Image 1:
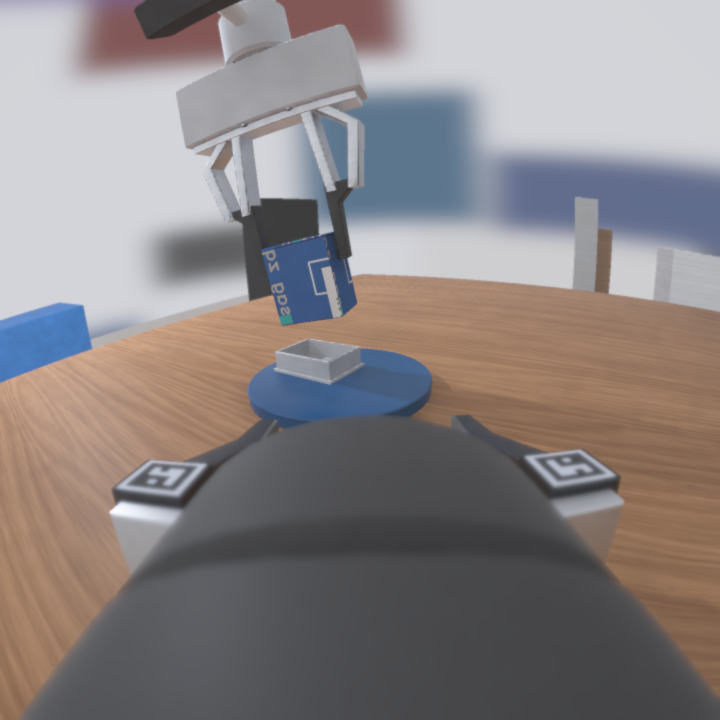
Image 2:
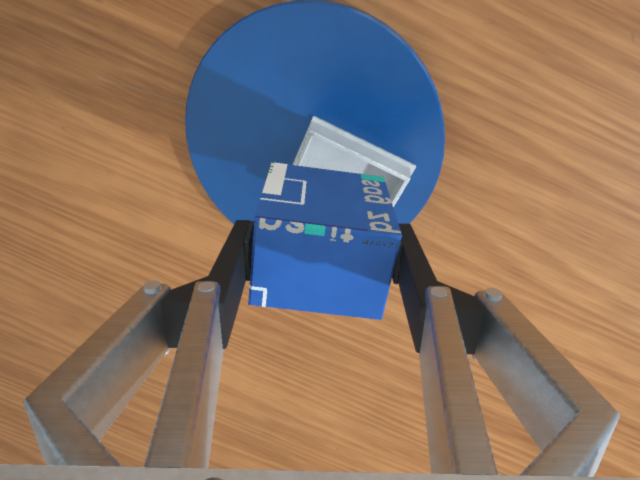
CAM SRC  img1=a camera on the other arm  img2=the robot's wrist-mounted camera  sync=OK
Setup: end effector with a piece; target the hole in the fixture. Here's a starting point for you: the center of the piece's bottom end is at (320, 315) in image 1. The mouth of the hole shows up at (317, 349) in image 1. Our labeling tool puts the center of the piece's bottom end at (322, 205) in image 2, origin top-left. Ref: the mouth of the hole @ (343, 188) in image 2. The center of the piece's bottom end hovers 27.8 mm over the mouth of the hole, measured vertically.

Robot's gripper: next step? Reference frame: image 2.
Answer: Swing the piece's back end 8° left and 5° away from the camera, pivoting on its leading end. Twist it 16° clockwise, as seen from its back end. Shift the piece 6 mm right and 2 mm away from the camera. Then guide it straight in.
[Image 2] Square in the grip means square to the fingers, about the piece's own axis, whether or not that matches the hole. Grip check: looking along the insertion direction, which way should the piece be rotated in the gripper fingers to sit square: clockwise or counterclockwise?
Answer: Counterclockwise
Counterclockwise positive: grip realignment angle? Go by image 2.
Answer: +6°
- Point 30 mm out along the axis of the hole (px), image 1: (314, 311)
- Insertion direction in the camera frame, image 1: [0.04, 0.94, 0.33]
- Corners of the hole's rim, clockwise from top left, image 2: (311, 135), (405, 180), (371, 237), (285, 196)
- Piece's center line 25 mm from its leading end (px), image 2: (322, 230)
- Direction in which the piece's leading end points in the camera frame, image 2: [0.01, -0.46, 0.89]
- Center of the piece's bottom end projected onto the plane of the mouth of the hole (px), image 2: (332, 181)
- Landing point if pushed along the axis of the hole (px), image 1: (322, 350)
